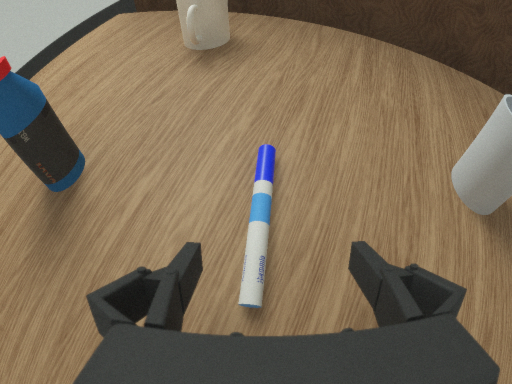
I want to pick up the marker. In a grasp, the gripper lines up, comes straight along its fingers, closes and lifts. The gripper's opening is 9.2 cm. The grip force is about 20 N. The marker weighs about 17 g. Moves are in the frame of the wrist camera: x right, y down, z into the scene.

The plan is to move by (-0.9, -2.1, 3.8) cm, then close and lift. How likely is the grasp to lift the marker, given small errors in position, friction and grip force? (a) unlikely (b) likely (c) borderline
c
